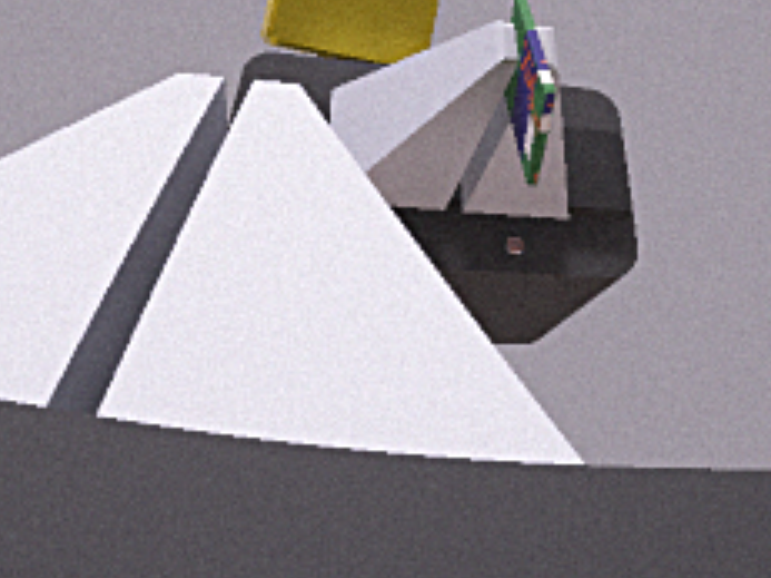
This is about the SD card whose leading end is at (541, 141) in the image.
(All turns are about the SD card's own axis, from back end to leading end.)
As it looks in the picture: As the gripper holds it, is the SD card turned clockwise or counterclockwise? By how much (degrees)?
10 deg counterclockwise
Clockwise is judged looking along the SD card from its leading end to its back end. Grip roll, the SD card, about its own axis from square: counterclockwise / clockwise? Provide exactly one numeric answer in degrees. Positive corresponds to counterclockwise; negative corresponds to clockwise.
10
